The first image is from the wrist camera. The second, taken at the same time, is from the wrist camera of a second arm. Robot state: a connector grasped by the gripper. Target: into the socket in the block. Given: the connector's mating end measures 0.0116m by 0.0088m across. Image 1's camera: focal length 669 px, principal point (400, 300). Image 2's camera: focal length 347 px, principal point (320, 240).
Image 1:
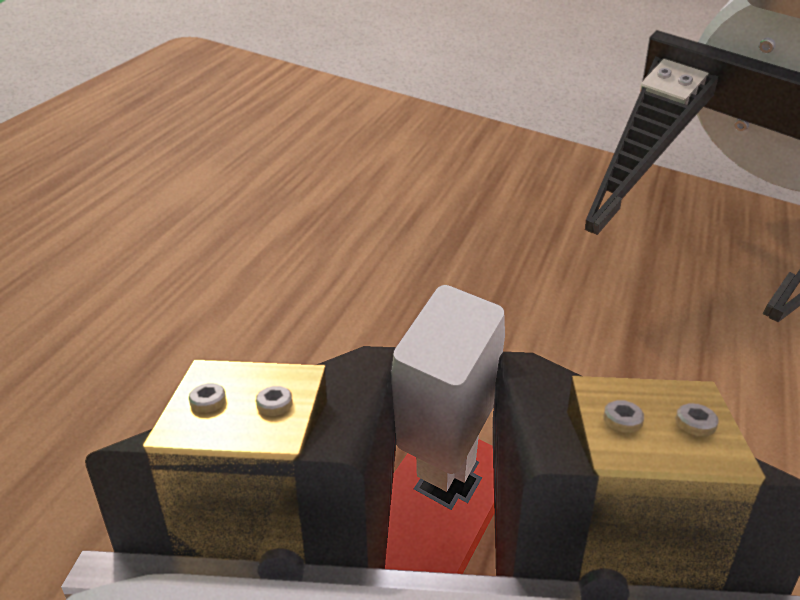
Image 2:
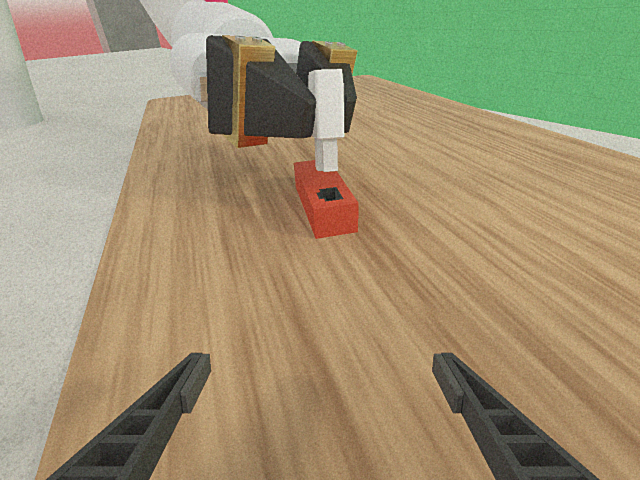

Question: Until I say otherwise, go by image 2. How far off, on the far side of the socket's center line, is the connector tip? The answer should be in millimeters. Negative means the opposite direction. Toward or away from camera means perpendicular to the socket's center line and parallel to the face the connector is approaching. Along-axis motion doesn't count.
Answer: +4.4
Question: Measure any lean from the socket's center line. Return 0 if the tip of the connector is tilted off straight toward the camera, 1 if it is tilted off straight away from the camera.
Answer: 0
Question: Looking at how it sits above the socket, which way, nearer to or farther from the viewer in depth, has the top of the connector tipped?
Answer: Away from the viewer
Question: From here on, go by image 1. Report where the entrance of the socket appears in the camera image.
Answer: (447, 475)
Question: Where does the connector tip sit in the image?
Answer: (445, 460)
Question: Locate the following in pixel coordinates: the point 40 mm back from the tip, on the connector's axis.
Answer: (449, 342)
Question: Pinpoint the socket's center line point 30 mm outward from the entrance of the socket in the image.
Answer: (471, 383)
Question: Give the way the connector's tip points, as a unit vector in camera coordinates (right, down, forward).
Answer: [0.04, 0.64, 0.77]
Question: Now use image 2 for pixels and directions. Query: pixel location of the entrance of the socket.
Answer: (331, 194)
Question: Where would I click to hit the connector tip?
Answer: (328, 169)
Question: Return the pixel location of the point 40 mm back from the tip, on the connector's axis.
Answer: (324, 77)
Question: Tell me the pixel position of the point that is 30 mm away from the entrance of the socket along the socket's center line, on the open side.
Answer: (329, 132)
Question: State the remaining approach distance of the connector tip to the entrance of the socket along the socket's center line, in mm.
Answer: 11.0 mm
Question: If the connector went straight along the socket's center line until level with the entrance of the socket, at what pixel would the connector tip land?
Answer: (328, 190)
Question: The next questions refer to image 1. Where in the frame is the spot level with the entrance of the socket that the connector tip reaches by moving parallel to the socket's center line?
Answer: (437, 490)
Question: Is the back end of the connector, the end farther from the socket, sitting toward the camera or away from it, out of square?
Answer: Toward the camera
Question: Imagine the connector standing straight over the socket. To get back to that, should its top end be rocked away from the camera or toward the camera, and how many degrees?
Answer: Away from the camera, 10 degrees.
